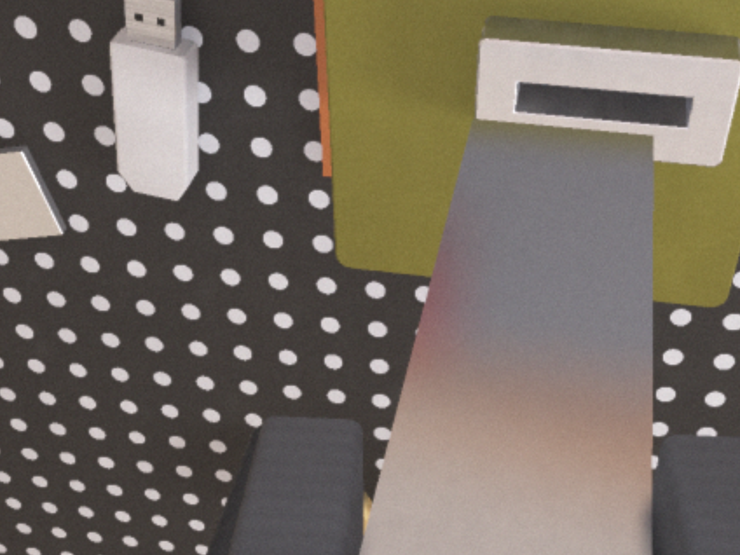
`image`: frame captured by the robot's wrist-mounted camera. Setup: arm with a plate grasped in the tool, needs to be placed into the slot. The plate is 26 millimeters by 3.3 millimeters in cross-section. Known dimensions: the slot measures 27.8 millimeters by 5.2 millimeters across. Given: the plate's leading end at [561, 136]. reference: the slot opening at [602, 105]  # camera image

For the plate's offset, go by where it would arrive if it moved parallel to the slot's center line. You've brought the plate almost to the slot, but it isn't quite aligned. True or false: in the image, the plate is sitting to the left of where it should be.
True
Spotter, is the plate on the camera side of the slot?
Yes
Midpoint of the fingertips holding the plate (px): [505, 498]
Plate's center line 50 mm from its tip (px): [532, 355]
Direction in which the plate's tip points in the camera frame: [0.16, -0.68, 0.72]
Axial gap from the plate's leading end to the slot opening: 19.0 mm
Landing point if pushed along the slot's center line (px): [569, 78]
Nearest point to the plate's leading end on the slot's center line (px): [597, 165]
